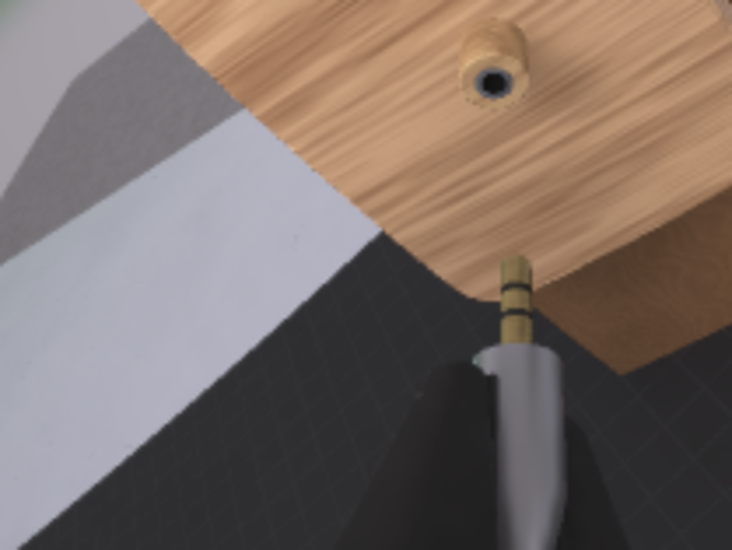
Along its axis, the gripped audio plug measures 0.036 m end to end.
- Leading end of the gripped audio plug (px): (516, 260)
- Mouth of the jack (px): (494, 83)
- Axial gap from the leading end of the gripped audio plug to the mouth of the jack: 36.9 mm
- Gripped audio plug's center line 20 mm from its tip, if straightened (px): (520, 404)
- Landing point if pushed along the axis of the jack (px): (509, 74)
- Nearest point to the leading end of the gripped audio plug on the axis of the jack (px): (495, 269)
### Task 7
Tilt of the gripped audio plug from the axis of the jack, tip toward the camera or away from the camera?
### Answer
Toward
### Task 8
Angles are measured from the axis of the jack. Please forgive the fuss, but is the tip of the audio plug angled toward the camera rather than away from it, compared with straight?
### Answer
Yes
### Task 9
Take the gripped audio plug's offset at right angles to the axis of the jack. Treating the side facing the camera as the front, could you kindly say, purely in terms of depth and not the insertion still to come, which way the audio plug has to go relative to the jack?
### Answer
Toward the back
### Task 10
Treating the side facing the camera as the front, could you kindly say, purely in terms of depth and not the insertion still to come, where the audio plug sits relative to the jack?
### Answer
In front of it
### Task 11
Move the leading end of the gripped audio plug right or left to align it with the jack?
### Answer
Left
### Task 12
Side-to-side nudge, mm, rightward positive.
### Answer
-2.3 mm
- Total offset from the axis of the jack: 2.8 mm
